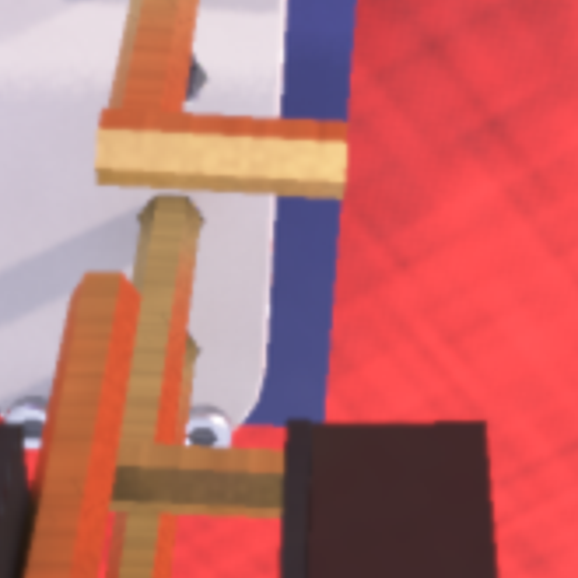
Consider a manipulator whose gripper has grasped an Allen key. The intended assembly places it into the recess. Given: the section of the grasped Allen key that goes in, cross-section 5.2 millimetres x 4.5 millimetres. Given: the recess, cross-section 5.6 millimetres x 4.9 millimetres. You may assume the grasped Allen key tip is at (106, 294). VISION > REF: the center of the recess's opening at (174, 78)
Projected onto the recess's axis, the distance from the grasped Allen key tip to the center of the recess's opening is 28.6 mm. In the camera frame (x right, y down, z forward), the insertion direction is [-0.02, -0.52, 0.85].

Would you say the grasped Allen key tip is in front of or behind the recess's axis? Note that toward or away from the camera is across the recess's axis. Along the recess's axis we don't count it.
Behind

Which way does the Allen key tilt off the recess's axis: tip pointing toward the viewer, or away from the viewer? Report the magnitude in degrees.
0.6 degrees away

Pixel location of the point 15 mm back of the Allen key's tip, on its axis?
(82, 428)

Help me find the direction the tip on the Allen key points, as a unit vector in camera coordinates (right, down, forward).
[-0.02, -0.51, 0.86]

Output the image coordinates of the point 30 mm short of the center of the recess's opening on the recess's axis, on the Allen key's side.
(140, 292)

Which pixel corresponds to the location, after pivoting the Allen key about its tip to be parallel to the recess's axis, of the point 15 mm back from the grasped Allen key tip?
(81, 430)

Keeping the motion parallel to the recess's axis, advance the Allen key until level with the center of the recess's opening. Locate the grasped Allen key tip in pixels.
(143, 90)

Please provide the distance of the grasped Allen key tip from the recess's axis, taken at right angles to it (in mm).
3.0
